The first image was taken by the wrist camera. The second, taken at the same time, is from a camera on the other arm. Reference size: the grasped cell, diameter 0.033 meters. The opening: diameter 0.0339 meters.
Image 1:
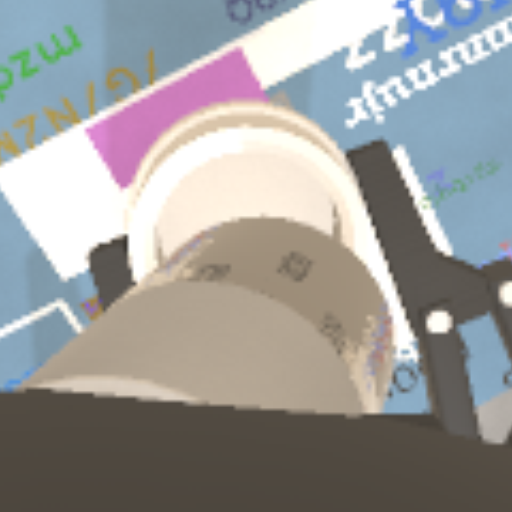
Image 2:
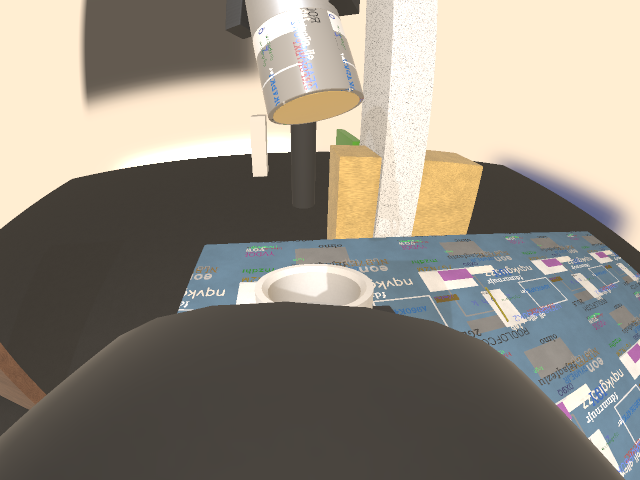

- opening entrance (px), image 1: (249, 245)
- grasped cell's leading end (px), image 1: (266, 342)
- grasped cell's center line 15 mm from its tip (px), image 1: (242, 381)
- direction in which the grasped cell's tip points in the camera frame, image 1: [0.22, -0.15, 0.96]
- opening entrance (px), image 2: (314, 284)
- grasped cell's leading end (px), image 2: (316, 109)
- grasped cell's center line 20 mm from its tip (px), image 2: (304, 60)
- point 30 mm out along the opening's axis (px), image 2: (313, 200)
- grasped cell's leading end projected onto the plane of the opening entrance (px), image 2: (317, 280)
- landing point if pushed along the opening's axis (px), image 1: (248, 227)
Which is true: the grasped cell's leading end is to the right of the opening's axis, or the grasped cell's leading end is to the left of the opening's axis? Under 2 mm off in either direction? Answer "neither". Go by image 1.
neither
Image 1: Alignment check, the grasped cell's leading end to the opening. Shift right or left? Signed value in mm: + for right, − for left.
0
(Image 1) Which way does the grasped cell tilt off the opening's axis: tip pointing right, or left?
right
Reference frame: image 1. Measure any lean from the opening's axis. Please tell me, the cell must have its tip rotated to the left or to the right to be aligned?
To the left.
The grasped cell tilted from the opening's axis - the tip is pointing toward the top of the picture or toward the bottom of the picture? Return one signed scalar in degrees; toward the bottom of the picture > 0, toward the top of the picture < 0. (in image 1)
1
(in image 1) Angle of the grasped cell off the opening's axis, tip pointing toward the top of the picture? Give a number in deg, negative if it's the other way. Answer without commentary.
-1
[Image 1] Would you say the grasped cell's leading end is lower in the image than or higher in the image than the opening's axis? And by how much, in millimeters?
higher, 3 mm
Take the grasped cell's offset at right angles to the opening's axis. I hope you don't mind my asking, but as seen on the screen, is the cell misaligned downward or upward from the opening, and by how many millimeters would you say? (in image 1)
Upward, 3 mm
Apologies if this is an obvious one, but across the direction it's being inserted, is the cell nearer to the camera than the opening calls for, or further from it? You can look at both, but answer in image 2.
further
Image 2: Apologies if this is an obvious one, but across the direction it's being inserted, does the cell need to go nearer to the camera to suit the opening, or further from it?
nearer
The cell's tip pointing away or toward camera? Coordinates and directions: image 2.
toward
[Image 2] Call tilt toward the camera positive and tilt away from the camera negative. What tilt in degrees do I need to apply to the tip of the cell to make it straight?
-7°
